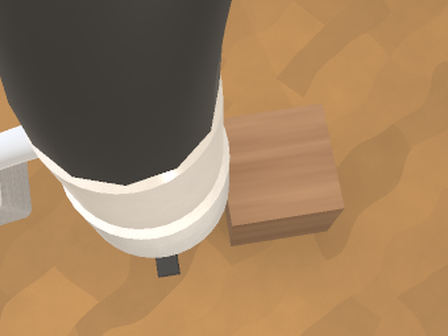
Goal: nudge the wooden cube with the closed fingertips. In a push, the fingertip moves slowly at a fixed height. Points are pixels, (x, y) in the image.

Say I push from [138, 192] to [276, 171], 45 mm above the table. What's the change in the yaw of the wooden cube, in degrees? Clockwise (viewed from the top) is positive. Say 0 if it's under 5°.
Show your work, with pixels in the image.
In the image, it goes mostly right.
The center of mass is at [274, 178]. Projected to the push's height, it's at [276, 171].
The push's line passes through the center of mass.
Pushing right, through the center of mass, slides it with almost no turn.
Answer: 0
